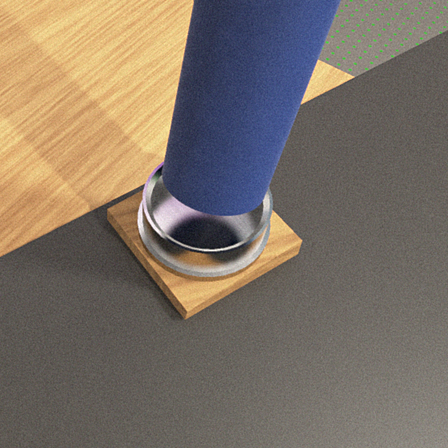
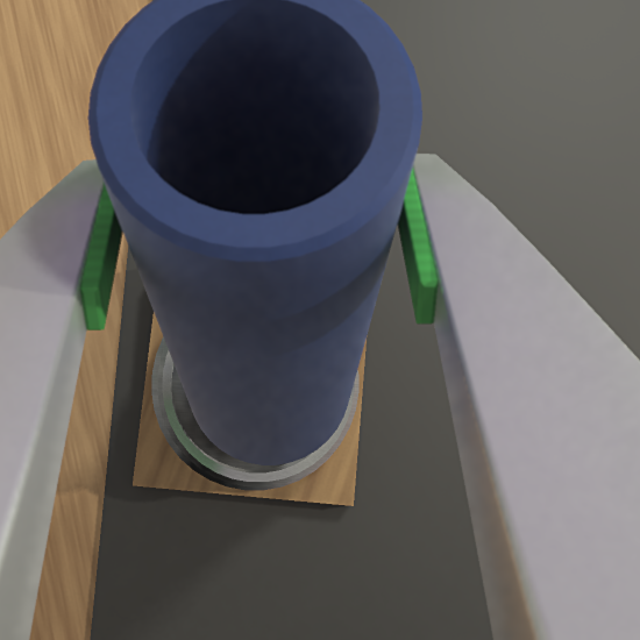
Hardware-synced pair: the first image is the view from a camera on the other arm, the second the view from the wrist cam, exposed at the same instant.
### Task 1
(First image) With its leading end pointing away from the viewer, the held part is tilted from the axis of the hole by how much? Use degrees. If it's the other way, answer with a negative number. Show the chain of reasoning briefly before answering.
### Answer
If it were straight, the held part would be seen about 40° from end-on
It's seen about 53° from end-on
Its rear end leans 53 - 40 = 13° away from the viewer, so its leading end points toward the viewer
Final answer: -13
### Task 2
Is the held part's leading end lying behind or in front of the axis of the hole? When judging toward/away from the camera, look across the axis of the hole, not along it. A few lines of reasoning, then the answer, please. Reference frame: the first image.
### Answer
Leading end at (214, 179), hole at (207, 198)
Gap along the axis ≈ 12.8 mm
Pushed straight in, it lands at (210, 201)
Its miss has a component of 2.3 px toward the viewer
Scale that way ≈ 2.07 px/mm
Offset = 2.3 / 2.07 = 1.1 mm
Final answer: in front
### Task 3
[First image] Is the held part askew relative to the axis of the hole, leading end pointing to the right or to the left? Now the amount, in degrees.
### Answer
left, 5°
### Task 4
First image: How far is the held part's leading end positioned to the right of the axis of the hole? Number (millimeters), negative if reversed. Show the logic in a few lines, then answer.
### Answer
Leading end at (214, 179), hole at (207, 198)
Gap along the axis ≈ 12.8 mm
Pushed straight in, it lands at (210, 201)
Its miss has a component of 3.2 px to the right
Scale that way ≈ 2.59 px/mm
Offset = 3.2 / 2.59 = 1.2 mm
Final answer: 1.2
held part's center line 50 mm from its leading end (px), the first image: (252, 45)
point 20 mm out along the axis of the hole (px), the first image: (213, 163)
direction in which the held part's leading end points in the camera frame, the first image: [-0.11, 0.64, 0.76]
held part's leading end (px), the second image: (269, 382)
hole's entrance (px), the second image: (259, 382)
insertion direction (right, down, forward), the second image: [-0.08, 0.20, 0.98]
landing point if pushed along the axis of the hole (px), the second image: (265, 382)
